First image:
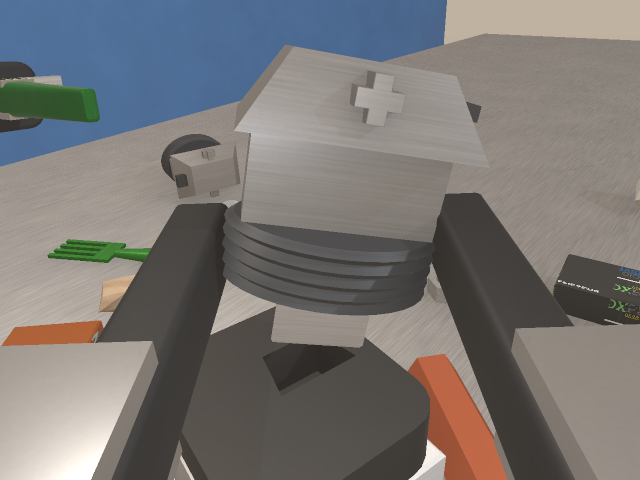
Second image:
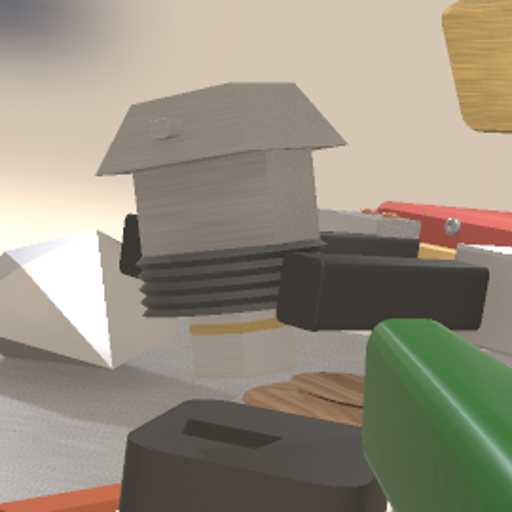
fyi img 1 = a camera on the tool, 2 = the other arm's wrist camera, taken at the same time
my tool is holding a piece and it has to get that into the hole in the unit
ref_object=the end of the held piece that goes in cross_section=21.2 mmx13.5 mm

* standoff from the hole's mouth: 13.1 mm
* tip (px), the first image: (313, 329)
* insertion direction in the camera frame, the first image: [0.04, 0.87, 0.49]
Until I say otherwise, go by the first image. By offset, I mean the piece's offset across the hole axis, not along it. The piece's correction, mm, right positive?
-2.7 mm
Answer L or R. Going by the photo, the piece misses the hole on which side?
R
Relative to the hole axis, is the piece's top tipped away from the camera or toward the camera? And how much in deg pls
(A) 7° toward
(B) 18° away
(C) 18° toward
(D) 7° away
D
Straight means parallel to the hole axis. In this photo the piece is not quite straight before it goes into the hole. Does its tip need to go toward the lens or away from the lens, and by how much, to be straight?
Away from the lens, 7°
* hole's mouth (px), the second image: (227, 434)
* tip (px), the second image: (241, 373)
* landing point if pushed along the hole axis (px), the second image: (233, 430)
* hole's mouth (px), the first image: (304, 358)
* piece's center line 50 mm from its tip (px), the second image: (217, 147)
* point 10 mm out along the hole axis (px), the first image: (302, 328)
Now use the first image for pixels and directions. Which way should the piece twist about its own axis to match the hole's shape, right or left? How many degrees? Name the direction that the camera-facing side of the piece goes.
right, 28°
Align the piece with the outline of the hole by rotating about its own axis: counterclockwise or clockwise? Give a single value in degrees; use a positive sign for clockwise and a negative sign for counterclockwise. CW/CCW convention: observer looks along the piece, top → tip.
-28
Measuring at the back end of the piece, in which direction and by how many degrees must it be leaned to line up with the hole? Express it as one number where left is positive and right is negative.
+13°
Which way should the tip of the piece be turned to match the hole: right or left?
Right
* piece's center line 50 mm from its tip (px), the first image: (353, 119)
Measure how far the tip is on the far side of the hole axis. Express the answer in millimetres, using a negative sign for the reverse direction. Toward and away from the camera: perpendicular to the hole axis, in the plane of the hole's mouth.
-4.5
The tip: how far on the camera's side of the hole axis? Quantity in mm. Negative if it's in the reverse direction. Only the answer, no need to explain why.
4.5
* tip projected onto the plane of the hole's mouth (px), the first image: (315, 370)
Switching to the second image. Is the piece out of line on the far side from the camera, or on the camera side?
On the far side from the camera, 5.1 mm.
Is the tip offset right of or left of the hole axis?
right
